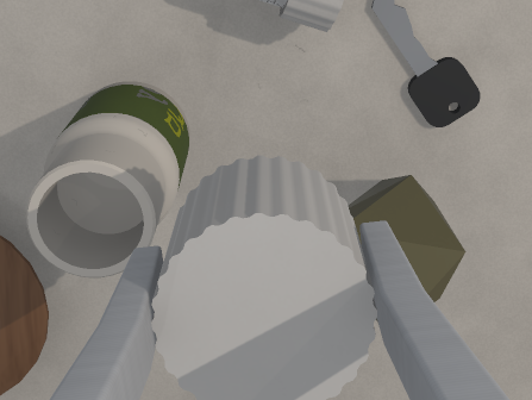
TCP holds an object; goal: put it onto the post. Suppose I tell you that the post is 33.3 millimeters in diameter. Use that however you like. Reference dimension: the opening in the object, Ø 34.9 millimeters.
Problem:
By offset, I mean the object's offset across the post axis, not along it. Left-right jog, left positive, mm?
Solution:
40.7 mm
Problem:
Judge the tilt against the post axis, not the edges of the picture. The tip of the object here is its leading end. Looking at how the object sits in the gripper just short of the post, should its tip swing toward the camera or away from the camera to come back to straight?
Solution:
Its tip should swing 3° toward the camera.
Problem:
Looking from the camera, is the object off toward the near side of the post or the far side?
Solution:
Near side
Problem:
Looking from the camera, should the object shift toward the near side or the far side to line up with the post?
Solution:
Far side
